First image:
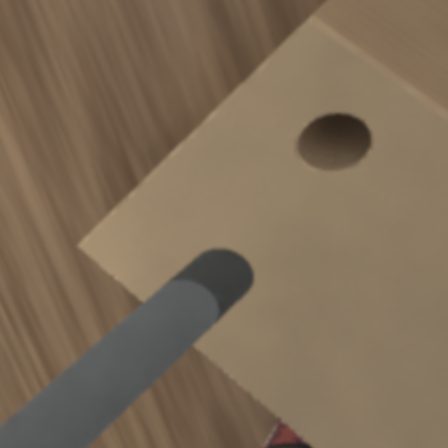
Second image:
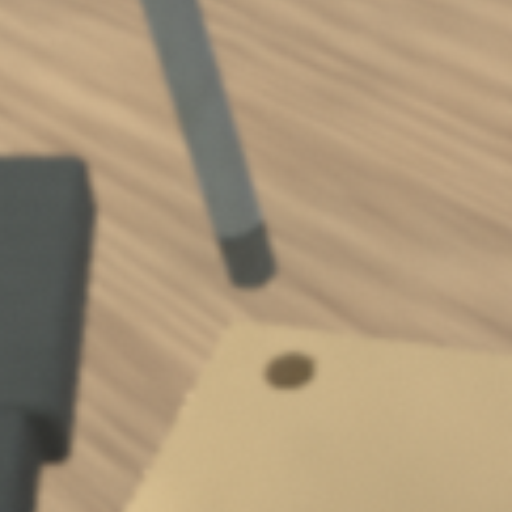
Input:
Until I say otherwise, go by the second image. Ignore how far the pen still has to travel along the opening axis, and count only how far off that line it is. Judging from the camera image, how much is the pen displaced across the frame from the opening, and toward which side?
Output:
2.7 mm toward the left

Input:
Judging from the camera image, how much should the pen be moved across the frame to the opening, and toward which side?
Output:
2.7 mm toward the right

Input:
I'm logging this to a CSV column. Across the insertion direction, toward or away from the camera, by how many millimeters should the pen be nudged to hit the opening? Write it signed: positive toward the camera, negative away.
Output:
-8.3

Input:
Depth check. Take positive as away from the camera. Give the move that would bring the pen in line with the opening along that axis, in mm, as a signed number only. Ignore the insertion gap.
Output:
+8.3

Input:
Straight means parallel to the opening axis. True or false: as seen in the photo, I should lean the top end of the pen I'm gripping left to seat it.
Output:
False

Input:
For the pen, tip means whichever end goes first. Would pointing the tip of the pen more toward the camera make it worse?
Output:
Yes
